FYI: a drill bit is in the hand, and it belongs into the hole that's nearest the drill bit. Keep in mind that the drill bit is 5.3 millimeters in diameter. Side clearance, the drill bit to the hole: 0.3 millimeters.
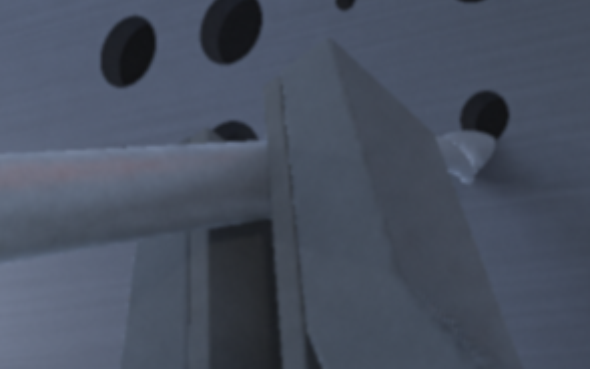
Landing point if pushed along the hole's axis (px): (478,156)
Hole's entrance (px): (484,117)
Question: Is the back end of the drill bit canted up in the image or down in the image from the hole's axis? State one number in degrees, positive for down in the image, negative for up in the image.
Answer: 9
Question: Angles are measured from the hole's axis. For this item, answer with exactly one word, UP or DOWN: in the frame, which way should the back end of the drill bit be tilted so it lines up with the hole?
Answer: UP
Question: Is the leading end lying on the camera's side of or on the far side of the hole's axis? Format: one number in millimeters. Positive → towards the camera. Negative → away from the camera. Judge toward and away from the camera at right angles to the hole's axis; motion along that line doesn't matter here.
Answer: 1
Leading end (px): (476,156)
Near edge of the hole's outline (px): (507,127)
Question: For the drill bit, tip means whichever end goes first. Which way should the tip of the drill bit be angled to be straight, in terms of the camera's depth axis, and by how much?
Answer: Toward the camera, 12°
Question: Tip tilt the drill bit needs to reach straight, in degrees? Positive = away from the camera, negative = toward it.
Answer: -12°
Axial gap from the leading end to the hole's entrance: 0 mm
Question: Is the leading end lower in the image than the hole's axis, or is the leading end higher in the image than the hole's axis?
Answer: Lower
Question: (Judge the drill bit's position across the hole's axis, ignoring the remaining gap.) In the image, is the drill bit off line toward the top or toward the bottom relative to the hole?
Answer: Toward the bottom
